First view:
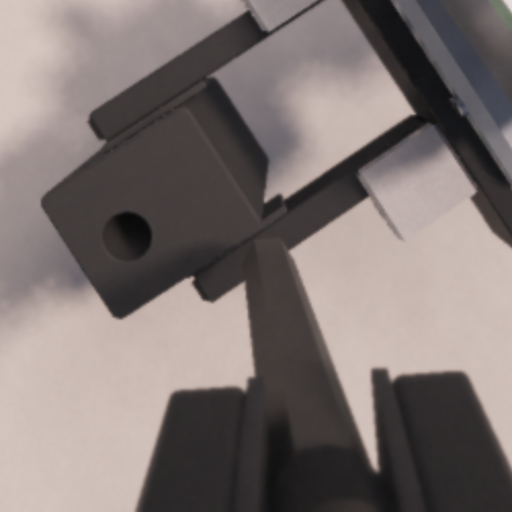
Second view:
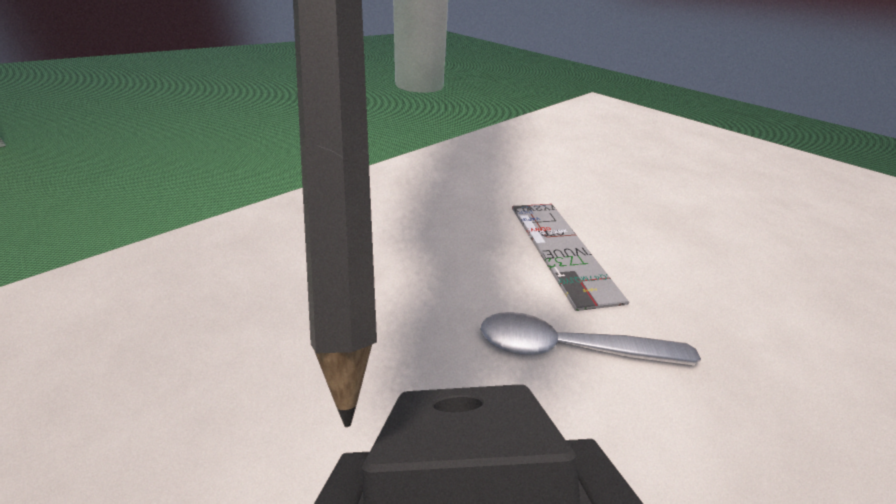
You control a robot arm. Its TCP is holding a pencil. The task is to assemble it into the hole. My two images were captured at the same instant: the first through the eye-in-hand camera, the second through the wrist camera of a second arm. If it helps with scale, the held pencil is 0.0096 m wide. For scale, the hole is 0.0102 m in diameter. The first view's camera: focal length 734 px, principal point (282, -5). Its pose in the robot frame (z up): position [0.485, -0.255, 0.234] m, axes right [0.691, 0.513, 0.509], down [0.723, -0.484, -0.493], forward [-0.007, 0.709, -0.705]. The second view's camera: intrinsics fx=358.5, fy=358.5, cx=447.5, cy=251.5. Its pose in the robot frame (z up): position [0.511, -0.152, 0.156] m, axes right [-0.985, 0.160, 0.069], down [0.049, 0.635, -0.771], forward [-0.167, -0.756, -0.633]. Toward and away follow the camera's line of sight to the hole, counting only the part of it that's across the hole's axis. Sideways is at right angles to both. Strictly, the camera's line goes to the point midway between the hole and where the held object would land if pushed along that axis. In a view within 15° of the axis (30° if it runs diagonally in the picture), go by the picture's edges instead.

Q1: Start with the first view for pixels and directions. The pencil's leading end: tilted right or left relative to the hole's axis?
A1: Left
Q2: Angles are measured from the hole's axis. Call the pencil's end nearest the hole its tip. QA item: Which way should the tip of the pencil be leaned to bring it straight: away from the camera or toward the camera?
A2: The tip should be leaned 7.1° toward the camera.
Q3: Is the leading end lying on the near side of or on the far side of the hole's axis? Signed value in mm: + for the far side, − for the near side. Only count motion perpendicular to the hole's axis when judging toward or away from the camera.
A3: -10.5
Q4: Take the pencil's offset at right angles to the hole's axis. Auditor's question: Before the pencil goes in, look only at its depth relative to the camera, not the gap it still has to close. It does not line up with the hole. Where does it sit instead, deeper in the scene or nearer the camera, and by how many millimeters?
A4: Nearer the camera, 10.5 mm
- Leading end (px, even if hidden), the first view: (264, 246)
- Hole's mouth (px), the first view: (126, 237)
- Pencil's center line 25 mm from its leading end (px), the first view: (273, 282)
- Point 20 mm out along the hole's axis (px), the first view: (102, 273)
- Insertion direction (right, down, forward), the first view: [0.01, 0.00, 1.00]
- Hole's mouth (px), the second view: (458, 403)
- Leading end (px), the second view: (347, 425)
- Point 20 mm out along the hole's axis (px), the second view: (451, 306)
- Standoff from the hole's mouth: 5.4 mm
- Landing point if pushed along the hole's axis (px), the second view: (349, 464)
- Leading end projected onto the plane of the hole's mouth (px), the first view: (265, 237)
